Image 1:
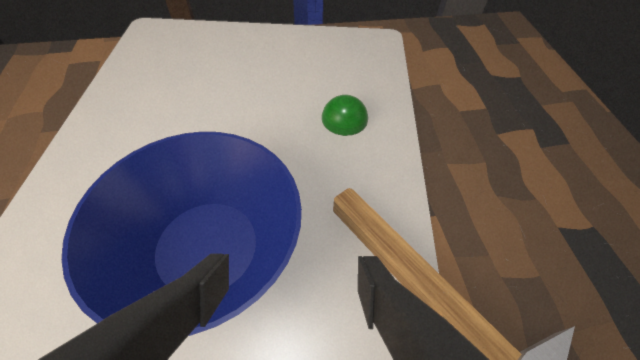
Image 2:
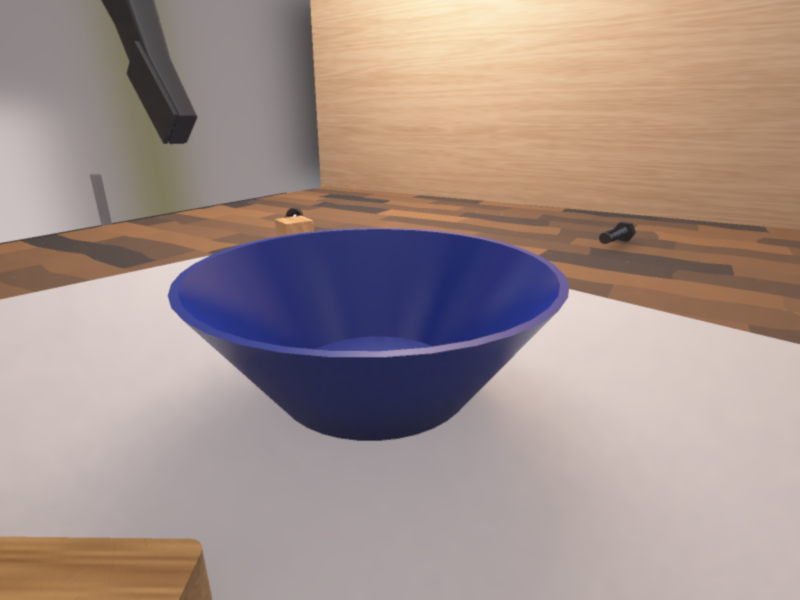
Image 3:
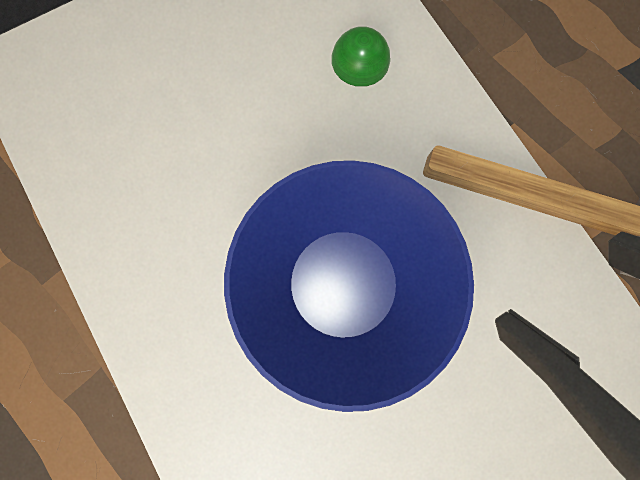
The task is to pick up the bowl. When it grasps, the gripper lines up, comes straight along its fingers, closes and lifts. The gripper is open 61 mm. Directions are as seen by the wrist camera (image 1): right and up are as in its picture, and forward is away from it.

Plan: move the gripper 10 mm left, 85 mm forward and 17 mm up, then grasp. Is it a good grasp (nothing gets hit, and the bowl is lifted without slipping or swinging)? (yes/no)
no
